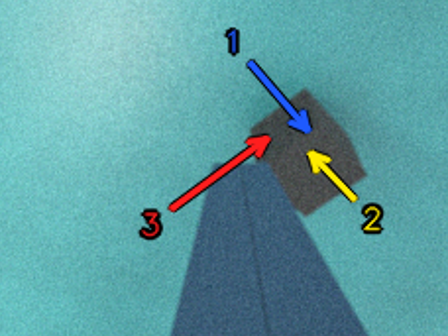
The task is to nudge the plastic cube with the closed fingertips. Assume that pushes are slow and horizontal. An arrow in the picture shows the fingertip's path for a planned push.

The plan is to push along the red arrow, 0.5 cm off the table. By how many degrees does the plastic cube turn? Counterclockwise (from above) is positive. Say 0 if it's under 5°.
-36
